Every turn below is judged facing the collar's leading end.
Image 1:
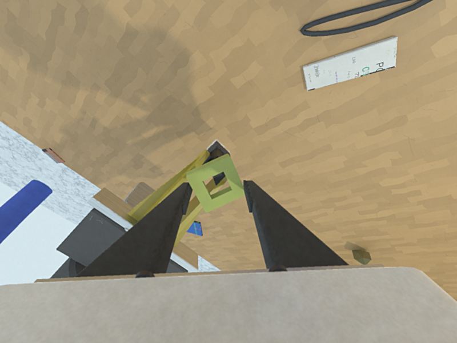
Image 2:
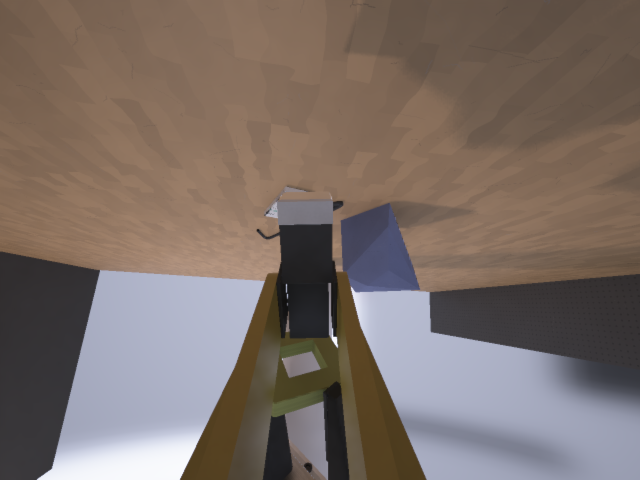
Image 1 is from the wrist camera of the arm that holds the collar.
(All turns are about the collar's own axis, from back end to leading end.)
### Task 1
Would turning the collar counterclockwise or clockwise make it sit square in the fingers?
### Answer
counterclockwise
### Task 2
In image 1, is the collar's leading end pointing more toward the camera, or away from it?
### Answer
away
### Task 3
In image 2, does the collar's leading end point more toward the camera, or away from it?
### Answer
toward
